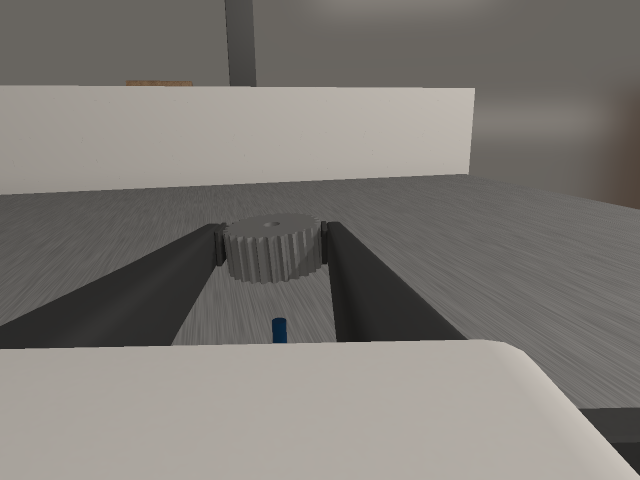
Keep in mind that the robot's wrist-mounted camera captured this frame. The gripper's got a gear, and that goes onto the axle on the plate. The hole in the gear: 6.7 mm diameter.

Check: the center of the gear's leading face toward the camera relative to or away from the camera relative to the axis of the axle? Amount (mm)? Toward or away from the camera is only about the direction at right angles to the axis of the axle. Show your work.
Leading end at (276, 265), axle at (279, 320)
Gap along the axis ≈ 22.7 mm
Pushed straight on, it lands at (278, 318)
Its miss has a component of 2.7 px away from the camera
Scale that way ≈ 1.06 px/mm
Offset = 2.7 / 1.06 = 2.5 mm
Final answer: Away, 2.5 mm
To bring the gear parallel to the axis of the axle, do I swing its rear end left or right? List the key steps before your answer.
Leading end at (276, 265)
10 mm back along its center line: (273, 241)
If it were straight, that would be at (275, 241)
The difference has a component of 1.8 px left
At about 2.56 px/mm, that's 1.8 / 2.56 = 0.7 mm
Its rear end leans asin(0.7 / 10) = 4° that way, so its leading end points right
Final answer: Right
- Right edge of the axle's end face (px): (286, 320)
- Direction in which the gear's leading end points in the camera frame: [0.08, 0.95, 0.29]
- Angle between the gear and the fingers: 89°
